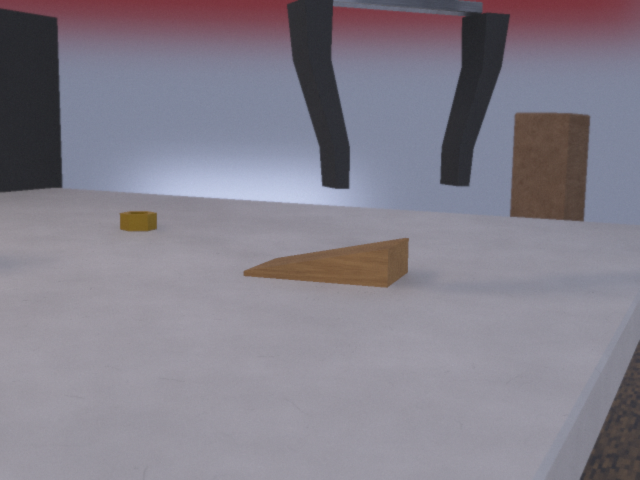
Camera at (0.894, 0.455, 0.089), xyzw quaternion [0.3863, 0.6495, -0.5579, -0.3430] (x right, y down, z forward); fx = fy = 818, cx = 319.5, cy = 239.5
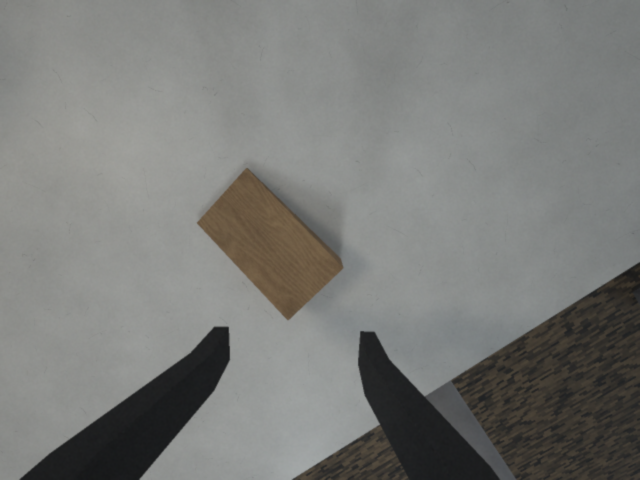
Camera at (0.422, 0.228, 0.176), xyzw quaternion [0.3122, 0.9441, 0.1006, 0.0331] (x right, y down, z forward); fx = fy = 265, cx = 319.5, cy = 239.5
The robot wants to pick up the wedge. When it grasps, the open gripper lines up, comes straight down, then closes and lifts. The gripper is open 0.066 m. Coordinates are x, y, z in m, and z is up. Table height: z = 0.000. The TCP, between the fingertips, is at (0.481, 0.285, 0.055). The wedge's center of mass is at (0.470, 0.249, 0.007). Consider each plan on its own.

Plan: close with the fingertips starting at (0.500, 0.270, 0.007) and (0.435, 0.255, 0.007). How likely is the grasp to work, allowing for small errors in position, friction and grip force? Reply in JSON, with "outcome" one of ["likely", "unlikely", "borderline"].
{"outcome": "likely"}

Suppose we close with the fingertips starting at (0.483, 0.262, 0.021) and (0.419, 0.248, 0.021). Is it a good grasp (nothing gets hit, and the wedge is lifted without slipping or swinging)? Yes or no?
No

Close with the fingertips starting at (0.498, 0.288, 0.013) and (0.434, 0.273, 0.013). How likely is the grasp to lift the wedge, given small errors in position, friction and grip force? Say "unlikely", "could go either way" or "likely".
likely
